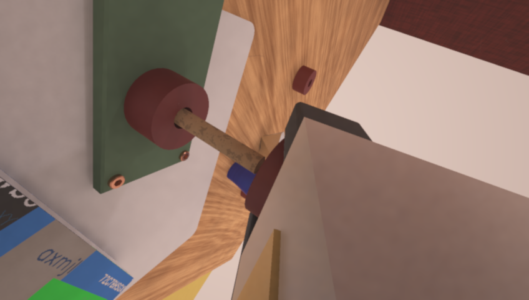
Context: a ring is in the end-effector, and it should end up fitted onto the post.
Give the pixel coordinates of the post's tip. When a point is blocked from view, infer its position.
(259, 165)
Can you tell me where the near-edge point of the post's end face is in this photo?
(257, 163)
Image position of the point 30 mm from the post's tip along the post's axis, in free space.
(335, 212)
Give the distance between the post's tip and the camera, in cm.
8.1 cm
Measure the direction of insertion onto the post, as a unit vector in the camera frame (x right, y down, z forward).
[-0.83, -0.49, 0.28]
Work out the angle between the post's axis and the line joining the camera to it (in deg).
75
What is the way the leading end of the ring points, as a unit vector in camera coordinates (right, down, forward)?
[-0.82, -0.49, 0.28]
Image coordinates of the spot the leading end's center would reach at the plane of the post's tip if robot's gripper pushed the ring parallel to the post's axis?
(259, 165)
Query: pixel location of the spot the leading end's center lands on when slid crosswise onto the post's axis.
(270, 171)
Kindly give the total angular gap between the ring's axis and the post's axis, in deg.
0
